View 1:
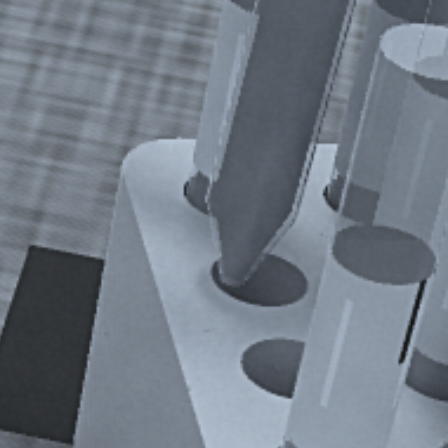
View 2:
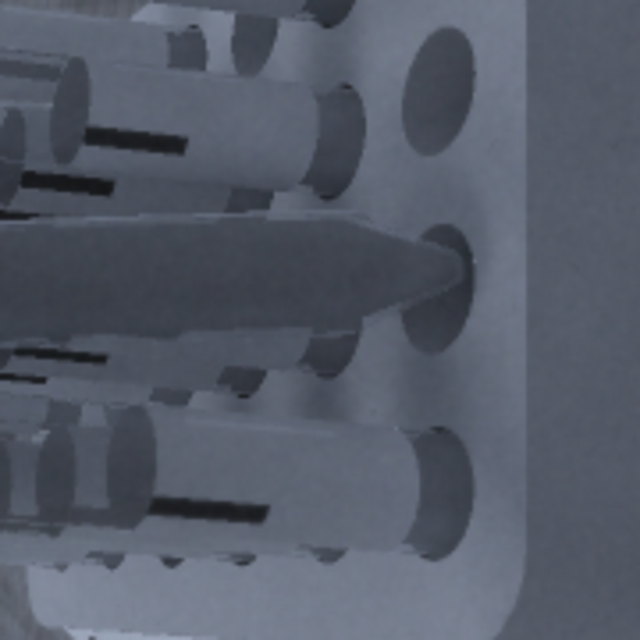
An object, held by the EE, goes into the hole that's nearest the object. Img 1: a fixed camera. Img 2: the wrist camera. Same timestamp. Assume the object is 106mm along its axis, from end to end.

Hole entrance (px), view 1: [259, 278]
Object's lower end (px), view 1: [231, 281]
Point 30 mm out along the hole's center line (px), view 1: [302, 85]
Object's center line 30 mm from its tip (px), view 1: [286, 76]
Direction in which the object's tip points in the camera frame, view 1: [-0.17, 0.84, 0.52]
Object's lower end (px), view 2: [456, 268]
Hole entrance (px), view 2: [436, 289]
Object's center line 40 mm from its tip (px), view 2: [60, 282]
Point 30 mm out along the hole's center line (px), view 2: [154, 260]
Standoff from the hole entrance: 0.4 mm
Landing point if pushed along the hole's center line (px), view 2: [460, 268]
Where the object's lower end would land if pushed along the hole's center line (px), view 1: [231, 283]

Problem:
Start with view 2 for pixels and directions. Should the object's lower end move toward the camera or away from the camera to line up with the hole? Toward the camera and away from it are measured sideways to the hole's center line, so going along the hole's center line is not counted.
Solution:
Away

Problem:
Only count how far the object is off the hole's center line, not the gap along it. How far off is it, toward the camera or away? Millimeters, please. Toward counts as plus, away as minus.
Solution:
+3.8 mm

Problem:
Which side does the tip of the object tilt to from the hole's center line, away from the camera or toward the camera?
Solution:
Toward

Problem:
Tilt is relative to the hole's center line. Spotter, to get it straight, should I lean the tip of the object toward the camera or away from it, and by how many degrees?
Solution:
Away from the camera, 3.1°

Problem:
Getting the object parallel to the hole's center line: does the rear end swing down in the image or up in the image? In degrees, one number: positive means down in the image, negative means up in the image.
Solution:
-7.7
